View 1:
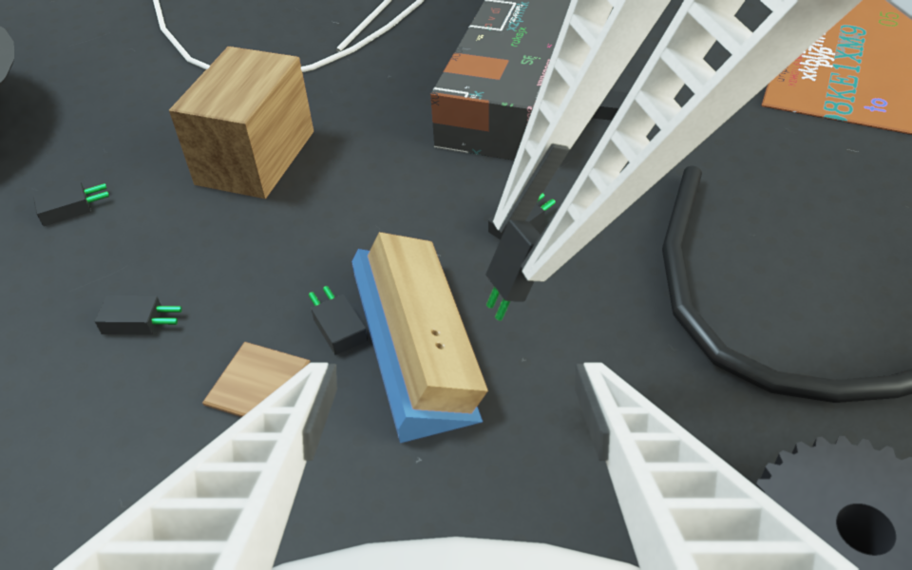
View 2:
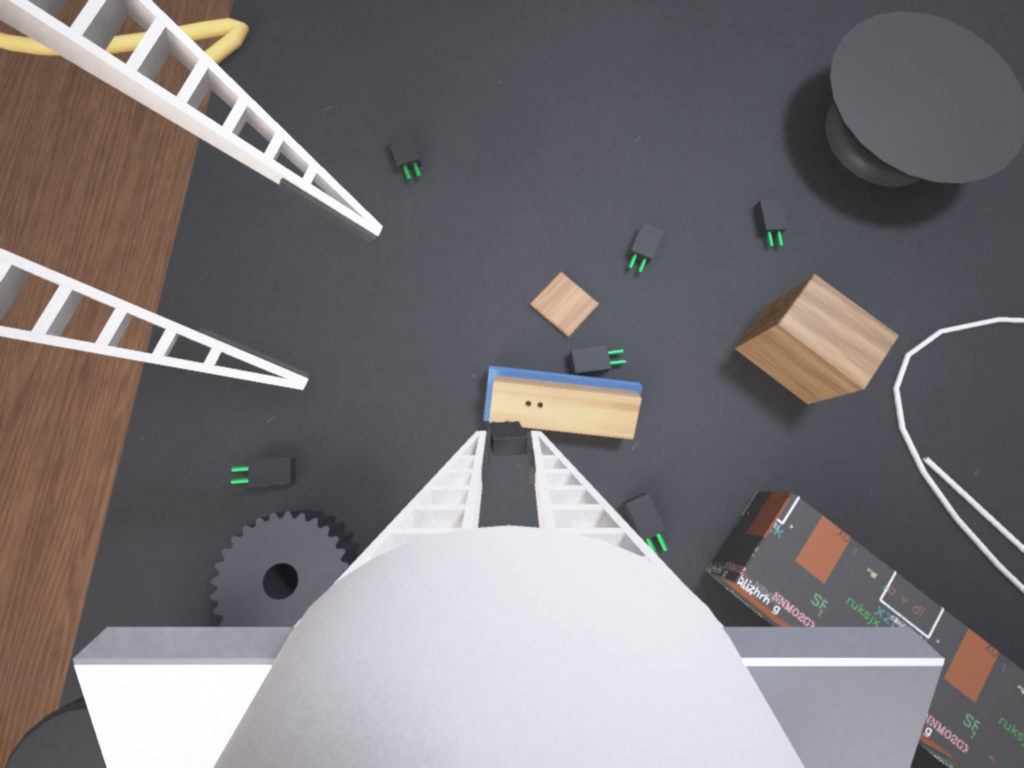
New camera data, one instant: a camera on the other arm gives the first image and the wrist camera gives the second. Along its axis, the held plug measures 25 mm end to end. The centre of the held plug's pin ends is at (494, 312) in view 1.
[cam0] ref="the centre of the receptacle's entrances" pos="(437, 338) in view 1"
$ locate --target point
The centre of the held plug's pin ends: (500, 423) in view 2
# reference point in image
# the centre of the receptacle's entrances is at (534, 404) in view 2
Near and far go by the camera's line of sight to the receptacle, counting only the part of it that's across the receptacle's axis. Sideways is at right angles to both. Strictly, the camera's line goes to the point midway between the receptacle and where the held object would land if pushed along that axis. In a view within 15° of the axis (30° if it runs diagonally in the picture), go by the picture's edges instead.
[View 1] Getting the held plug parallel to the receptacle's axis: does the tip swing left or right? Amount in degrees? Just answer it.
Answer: Left, 8°

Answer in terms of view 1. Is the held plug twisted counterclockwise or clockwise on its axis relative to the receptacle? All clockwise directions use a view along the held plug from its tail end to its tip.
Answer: Counterclockwise

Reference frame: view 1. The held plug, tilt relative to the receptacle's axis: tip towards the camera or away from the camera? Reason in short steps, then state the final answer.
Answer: If it were straight, the held plug would be seen about 55° from end-on
It's seen about 60° from end-on
Its tail end leans 60 - 55 = 5° away from the camera, so its tip points towards the camera
Answer: Towards

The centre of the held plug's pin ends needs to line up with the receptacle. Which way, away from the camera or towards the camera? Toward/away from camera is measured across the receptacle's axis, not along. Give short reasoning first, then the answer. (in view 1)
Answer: View 1: tip at (494, 312), receptacle at (437, 338)
View 2: tip at (500, 423), receptacle at (534, 404)
Let g be the gap along the axis, d the offset away from view 1's camera, and s the offset to the right in view 1
s ≈ 9.1 mm
In view 1 it looks 13.5 mm out along the axis: 0.79 g + 0.62 d - 0.01 s = 13.5
In view 2 it looks -13.5 mm across the axis (right is positive): 0.57 d - 0.82 s = -13.5
Solving: g = 25.5 mm, d = -10.6 mm
Answer: Away
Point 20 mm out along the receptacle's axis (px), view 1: (467, 289)
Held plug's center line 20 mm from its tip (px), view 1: (522, 248)
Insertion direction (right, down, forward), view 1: [-0.42, 0.71, 0.57]
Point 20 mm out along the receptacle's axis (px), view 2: (537, 420)
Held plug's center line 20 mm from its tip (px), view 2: (508, 441)
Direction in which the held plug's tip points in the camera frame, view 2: [-0.14, -0.23, 0.96]
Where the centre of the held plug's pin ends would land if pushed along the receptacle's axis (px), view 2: (501, 402)
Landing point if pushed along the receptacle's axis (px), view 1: (452, 376)

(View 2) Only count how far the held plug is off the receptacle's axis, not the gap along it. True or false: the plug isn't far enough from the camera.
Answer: True

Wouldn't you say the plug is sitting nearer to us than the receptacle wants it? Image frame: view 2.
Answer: Yes

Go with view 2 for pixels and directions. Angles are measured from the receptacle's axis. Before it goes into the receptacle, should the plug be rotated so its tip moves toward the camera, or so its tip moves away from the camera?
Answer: It should be rotated so its tip moves toward the camera.

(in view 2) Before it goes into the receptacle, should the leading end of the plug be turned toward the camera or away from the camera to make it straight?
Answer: toward
